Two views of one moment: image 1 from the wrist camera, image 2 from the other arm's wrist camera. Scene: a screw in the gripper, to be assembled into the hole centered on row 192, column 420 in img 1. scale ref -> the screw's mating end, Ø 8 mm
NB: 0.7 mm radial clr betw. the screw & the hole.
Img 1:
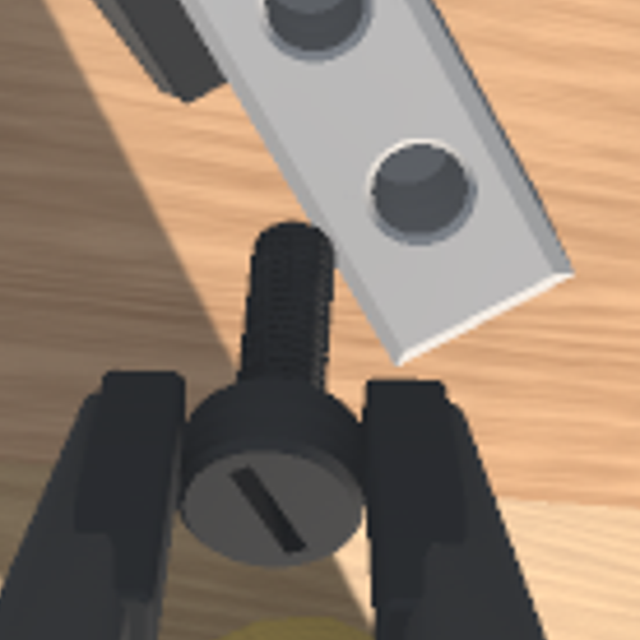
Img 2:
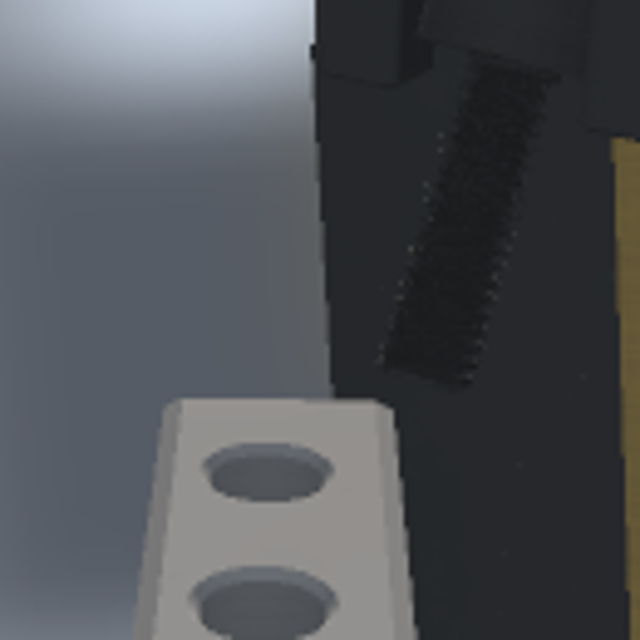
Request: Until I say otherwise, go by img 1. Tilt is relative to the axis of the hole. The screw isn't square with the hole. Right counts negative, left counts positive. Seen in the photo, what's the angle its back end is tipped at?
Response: 8°
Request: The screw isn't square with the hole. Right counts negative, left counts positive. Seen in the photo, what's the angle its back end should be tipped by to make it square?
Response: -8°
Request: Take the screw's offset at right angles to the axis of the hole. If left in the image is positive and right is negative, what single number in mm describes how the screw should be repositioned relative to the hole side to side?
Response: -12.8 mm
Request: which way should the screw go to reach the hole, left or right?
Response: right
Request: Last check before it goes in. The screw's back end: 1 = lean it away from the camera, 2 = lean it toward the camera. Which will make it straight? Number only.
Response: 2
